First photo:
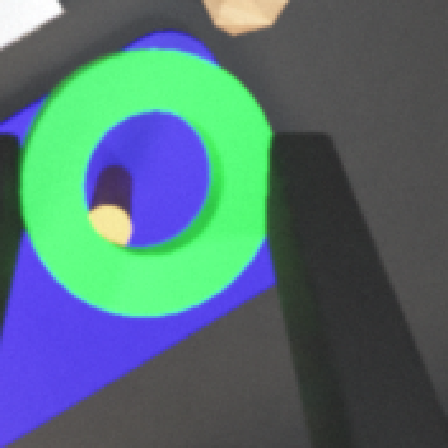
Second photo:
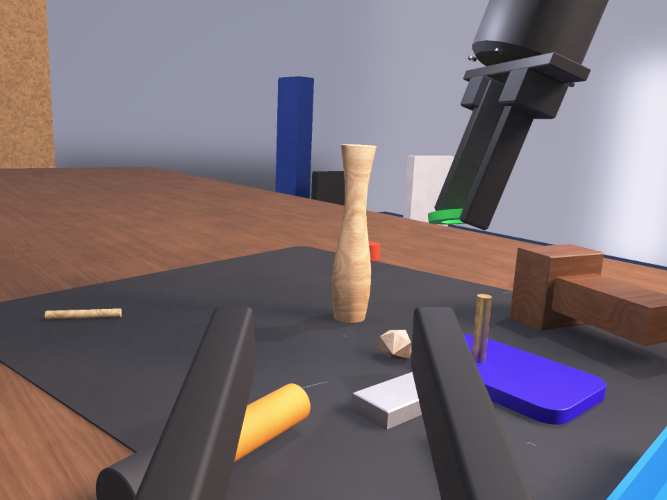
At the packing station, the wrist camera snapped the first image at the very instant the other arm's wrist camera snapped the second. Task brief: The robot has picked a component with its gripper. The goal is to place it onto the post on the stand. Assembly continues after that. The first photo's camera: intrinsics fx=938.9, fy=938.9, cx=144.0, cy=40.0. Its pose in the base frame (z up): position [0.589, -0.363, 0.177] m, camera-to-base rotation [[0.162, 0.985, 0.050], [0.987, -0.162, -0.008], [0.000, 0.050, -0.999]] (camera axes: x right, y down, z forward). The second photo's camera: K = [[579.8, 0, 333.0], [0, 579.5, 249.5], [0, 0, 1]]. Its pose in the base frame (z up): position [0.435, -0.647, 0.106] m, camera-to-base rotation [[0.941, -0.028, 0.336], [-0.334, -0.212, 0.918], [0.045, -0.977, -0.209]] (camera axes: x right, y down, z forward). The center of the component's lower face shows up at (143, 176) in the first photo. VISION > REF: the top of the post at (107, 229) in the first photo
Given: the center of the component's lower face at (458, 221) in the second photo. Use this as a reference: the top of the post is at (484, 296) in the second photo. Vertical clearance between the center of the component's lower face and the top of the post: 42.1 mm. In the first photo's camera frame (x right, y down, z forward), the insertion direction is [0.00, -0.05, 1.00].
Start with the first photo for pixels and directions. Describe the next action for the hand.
Tilt the component's back end 16° left, pivoting on its leading end. Move the component 6.4 mm left and 17.6 mm toward the bottom of the picture. Then push it straight on.
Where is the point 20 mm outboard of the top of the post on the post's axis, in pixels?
(102, 261)
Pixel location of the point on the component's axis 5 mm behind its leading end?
(154, 183)
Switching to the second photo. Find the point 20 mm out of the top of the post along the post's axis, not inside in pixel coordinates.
(488, 262)
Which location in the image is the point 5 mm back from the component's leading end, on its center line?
(457, 212)
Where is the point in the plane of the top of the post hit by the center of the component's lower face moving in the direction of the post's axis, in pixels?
(451, 293)
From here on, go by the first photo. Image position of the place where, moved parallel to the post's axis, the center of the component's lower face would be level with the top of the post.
(143, 129)
